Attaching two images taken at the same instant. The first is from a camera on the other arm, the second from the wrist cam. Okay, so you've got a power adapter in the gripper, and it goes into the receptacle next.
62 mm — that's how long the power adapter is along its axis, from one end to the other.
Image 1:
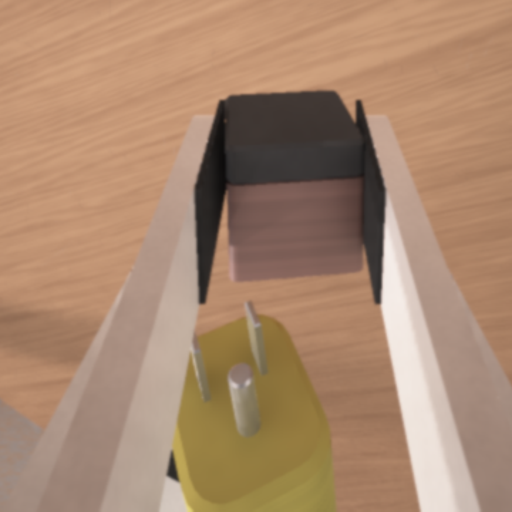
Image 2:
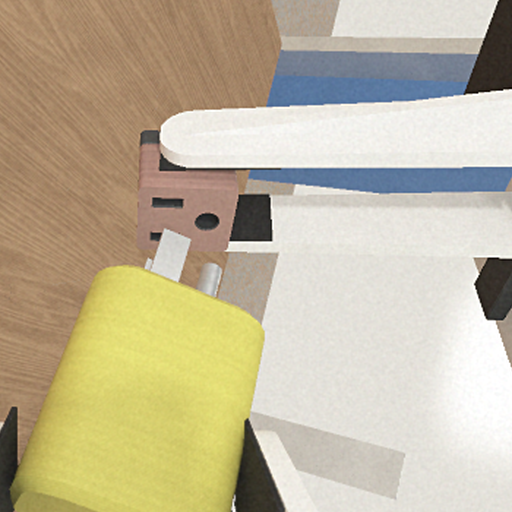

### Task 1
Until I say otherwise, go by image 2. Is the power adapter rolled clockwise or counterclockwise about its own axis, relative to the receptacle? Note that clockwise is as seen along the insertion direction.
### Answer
Clockwise
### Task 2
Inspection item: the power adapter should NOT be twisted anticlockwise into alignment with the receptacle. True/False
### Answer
False
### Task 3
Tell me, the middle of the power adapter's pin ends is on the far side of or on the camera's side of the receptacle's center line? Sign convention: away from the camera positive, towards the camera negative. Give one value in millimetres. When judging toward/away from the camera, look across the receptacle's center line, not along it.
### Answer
-11.8
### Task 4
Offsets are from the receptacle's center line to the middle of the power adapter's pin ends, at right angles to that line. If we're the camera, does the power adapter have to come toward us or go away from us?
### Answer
away from us
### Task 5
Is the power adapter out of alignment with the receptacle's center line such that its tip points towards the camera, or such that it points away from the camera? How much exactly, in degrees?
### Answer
4° towards
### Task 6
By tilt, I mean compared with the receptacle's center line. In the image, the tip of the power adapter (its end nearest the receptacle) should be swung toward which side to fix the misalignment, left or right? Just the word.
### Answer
left
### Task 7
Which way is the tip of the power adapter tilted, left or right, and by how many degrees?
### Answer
Right, 15 degrees
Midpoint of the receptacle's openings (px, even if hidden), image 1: (289, 234)
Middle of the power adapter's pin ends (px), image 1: (230, 346)
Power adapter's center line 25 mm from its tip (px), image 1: (244, 422)
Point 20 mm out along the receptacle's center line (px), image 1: (290, 327)
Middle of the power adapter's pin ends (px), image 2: (188, 258)
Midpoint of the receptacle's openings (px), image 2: (185, 221)
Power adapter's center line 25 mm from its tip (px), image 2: (161, 351)
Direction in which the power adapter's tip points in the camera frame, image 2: [0.27, -0.81, 0.52]
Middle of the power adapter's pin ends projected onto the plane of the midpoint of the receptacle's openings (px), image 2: (185, 187)
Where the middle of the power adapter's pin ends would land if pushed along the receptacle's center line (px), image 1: (227, 236)
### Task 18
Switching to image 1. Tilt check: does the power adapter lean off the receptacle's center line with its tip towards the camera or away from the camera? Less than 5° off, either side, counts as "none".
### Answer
Towards
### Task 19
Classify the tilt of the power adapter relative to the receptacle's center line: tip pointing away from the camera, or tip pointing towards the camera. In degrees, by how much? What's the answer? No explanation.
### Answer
15° towards
